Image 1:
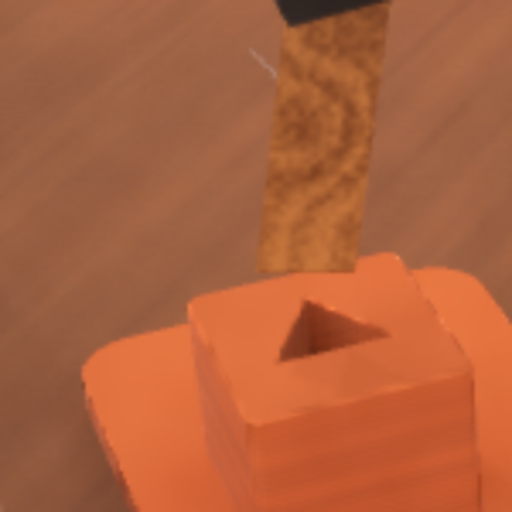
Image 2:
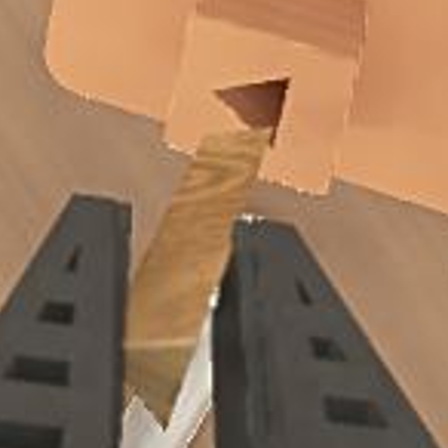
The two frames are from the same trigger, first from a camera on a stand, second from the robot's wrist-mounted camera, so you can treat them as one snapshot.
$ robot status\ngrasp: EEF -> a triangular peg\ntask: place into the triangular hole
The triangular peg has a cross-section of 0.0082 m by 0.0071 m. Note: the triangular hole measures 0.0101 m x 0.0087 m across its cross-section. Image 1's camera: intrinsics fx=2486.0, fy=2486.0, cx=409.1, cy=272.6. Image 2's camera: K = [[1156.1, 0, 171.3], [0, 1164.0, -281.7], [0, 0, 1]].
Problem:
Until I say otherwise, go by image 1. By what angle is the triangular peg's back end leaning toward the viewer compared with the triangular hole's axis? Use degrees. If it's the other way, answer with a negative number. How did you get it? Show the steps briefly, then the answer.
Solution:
If it were straight, the triangular peg would be seen about 60° from end-on
It's seen about 64° from end-on
Its back end leans 64 - 60 = 4° away from the viewer, so its tip points toward the viewer
Answer: -4
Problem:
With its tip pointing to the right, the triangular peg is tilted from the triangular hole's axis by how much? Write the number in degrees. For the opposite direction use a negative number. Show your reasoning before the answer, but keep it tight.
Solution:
Tip at (299, 262)
20 mm back along its center line: (327, 32)
If it were straight, that would be at (274, 40)
The difference has a component of 52.9 px to the right
At about 12.9 px/mm, that's 52.9 / 12.9 = 4.1 mm
Its back end leans asin(4.1 / 20) = 12° that way, so its tip points to the left
Answer: -12
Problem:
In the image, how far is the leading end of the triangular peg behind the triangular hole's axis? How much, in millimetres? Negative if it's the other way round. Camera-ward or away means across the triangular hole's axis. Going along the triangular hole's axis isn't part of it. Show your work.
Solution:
Image 1: tip at (299, 262), triangular hole at (325, 331)
Image 2: tip at (243, 149), triangular hole at (258, 106)
Let g be the gap along the axis, d the offset away from image 1's camera, and s the offset to the right in image 1
s ≈ -1.5 mm
In image 1 it looks 5.8 mm out along the axis: 0.85 g + 0.53 d = 5.8
In image 2 it looks -0.1 mm across the axis (right is positive): -0.98 d + 0.18 s = -0.1
Solving: g = 6.9 mm, d = -0.2 mm
Answer: -0.2
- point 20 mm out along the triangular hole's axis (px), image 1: (302, 116)
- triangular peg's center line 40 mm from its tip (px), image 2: (167, 339)
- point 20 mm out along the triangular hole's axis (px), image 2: (224, 212)
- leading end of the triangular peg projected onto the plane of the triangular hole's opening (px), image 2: (254, 116)
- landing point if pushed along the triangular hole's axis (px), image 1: (307, 333)
